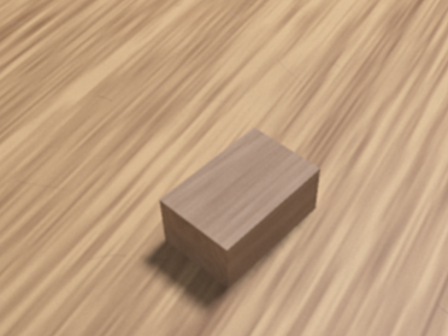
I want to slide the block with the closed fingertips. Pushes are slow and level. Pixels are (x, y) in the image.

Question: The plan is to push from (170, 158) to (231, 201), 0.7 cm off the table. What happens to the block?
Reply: It slides along with almost no turn.
